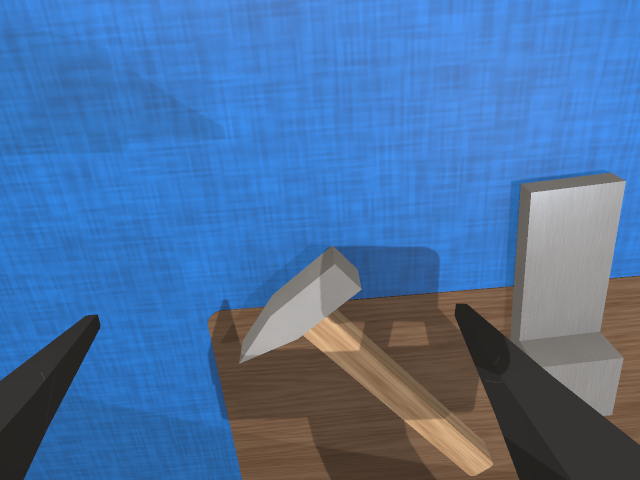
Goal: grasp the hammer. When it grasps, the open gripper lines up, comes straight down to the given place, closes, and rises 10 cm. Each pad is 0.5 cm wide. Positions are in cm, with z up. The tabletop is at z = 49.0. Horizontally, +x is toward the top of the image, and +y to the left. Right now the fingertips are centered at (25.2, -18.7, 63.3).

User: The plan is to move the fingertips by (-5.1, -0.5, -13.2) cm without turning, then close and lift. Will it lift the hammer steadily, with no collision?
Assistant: No.

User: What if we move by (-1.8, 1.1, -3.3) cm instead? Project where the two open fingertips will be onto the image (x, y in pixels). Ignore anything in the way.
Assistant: (111, 308) and (396, 299)

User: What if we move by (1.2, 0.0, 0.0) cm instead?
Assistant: (90, 285) and (460, 274)
